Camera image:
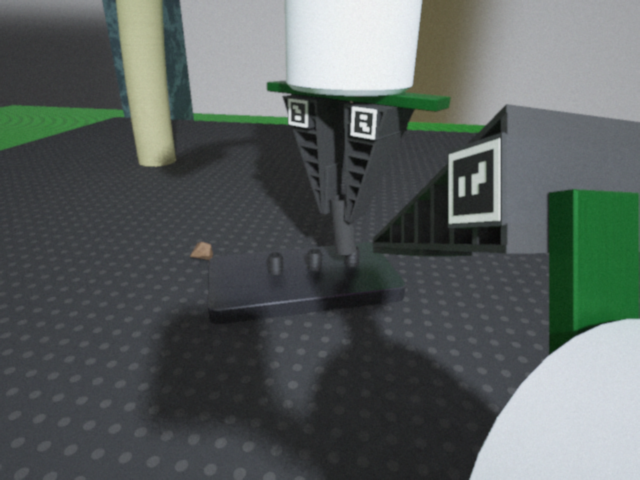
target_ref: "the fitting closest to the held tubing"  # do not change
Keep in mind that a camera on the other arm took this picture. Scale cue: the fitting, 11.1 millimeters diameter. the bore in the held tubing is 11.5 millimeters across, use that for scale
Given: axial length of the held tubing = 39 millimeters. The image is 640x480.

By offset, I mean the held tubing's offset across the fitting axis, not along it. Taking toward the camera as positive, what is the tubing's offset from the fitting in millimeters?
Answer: 7 mm

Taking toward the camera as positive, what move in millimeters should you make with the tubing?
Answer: -7 mm

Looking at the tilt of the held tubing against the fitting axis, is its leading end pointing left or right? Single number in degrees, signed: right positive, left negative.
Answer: 8

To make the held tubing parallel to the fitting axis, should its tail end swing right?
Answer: yes
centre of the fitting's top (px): [352, 247]
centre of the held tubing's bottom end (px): [345, 250]
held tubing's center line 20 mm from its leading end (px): [343, 224]
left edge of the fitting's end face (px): [346, 247]
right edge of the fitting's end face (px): [358, 248]
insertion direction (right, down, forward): [-0.02, 0.89, 0.45]
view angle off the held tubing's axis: 64°
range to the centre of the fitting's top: 29.1 cm
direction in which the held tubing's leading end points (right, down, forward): [0.12, 0.90, 0.41]
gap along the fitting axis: 1 mm
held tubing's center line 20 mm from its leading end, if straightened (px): [347, 224]
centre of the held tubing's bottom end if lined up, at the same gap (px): [352, 246]
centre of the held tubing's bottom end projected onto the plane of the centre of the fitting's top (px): [345, 252]
